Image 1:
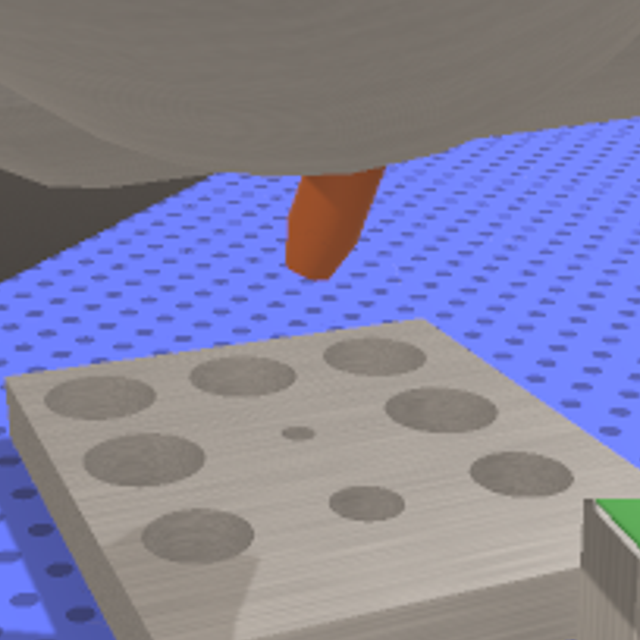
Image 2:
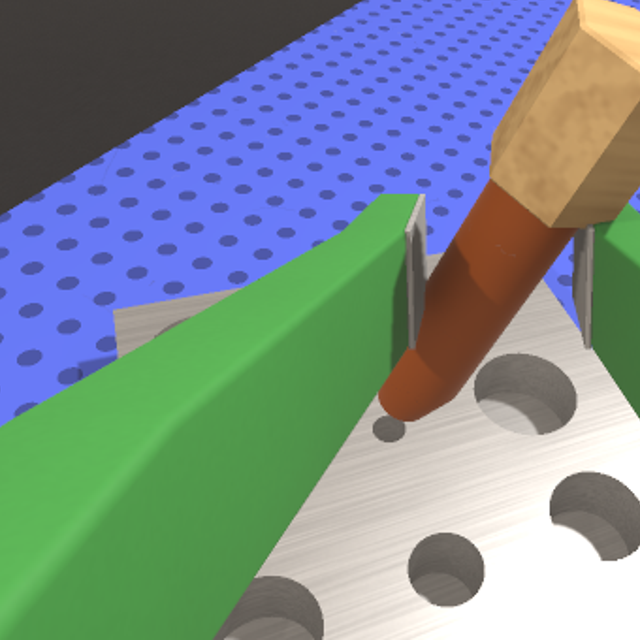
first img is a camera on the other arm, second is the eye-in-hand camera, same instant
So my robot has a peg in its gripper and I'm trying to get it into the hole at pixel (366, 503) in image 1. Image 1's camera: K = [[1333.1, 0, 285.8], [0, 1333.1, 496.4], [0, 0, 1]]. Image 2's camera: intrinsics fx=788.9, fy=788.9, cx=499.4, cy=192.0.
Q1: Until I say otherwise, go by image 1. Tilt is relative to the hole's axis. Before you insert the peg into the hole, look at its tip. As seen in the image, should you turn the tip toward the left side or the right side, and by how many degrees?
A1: The right side, 19 degrees
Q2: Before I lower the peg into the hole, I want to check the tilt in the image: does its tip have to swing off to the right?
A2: Yes
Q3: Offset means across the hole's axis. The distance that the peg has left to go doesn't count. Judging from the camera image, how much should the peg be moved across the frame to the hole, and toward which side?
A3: 13 mm toward the right
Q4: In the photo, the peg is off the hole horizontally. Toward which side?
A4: The left side
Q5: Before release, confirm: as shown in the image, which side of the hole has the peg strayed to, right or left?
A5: Left
